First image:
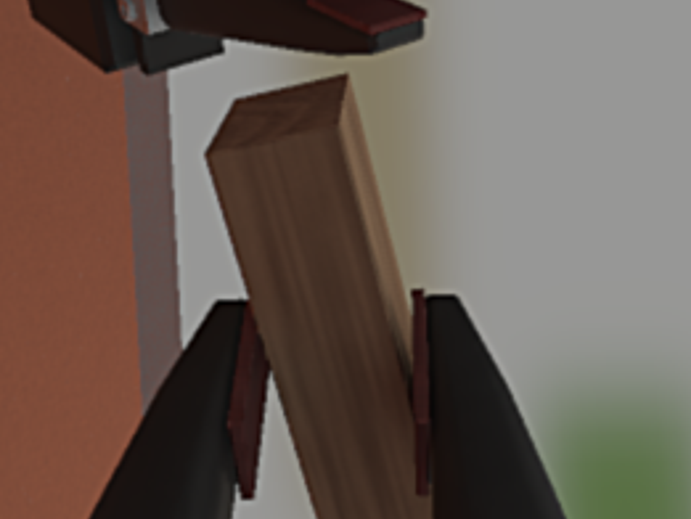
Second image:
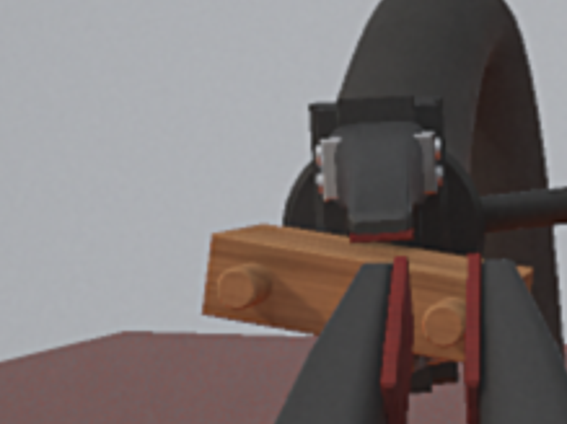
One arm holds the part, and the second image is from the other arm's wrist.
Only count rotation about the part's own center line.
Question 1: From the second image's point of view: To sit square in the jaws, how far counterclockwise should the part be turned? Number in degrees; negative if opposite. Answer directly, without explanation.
11.7
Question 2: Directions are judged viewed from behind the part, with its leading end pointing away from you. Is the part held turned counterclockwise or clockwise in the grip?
counterclockwise
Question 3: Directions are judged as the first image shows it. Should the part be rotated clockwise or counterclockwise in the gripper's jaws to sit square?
clockwise
